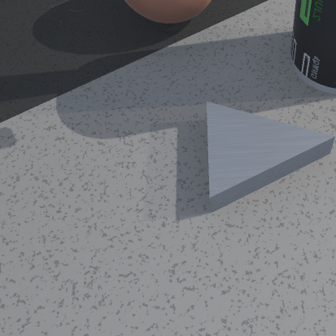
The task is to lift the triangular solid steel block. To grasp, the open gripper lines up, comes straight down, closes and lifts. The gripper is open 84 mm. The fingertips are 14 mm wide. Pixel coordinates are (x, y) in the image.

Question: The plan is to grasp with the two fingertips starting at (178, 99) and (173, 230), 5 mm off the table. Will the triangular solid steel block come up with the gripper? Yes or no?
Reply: No
